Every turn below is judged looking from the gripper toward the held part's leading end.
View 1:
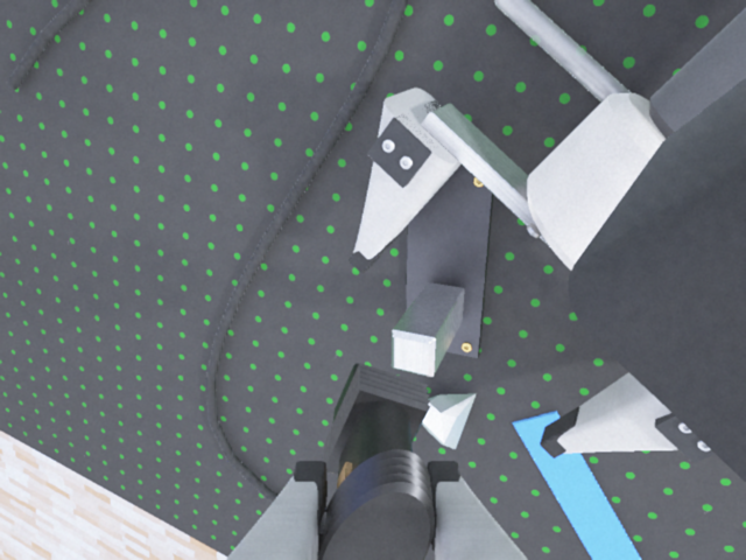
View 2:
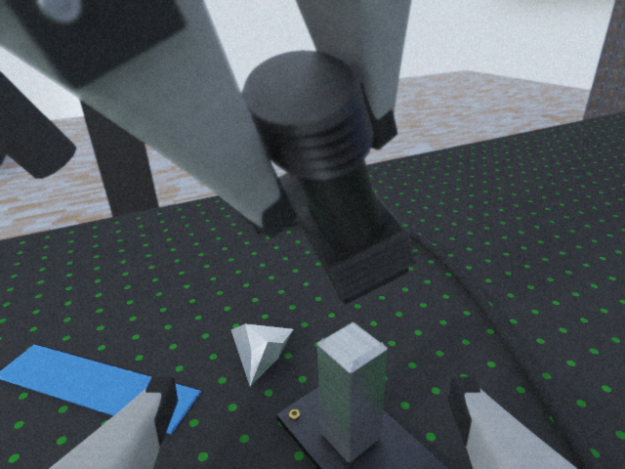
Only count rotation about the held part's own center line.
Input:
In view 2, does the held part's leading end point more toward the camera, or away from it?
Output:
away
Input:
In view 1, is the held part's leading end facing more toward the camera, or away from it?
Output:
away
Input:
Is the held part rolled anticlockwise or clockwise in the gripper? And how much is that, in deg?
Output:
clockwise, 21.1 degrees
